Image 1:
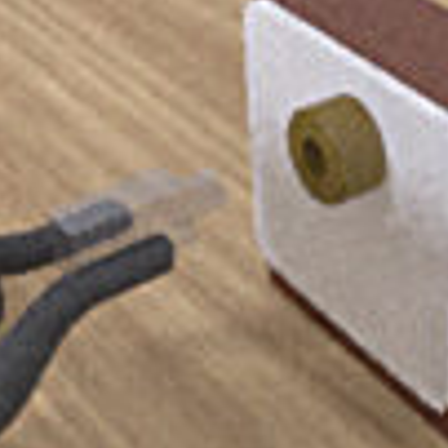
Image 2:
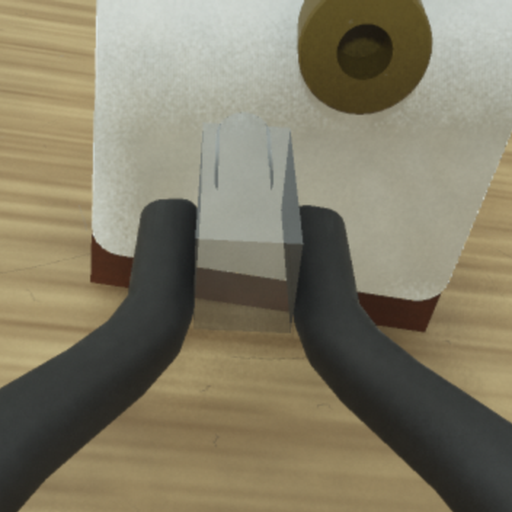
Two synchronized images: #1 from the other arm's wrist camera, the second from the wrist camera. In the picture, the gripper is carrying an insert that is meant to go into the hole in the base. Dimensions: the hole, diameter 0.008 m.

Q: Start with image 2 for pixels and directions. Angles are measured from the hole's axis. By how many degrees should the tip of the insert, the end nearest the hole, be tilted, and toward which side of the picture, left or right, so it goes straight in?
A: 3.0° to the right
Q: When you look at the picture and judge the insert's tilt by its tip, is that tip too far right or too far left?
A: The tip is too far left.
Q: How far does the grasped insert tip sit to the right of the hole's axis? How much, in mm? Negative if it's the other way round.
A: -17.4
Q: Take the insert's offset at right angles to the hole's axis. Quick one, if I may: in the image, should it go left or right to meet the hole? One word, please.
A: right
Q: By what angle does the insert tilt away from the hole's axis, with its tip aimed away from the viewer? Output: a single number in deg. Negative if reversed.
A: -1.2
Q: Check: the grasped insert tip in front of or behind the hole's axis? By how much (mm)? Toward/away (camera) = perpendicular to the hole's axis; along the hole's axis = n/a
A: behind, 5.8 mm
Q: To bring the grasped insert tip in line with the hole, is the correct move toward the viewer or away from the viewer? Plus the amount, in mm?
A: toward, 5.8 mm
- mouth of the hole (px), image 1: (314, 158)
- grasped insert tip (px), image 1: (216, 186)
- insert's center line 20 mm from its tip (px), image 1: (127, 225)
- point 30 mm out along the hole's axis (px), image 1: (170, 212)
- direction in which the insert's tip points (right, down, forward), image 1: [0.71, -0.33, 0.62]
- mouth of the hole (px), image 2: (364, 52)
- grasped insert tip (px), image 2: (243, 136)
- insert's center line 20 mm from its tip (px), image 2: (244, 217)
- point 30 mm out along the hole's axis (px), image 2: (383, 153)
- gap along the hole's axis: 12.4 mm
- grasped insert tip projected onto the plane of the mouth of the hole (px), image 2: (247, 98)
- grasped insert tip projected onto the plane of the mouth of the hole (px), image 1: (270, 166)
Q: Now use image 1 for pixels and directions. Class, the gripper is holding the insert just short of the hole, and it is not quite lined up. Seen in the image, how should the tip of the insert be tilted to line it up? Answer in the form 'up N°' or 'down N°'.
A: down 2.3°
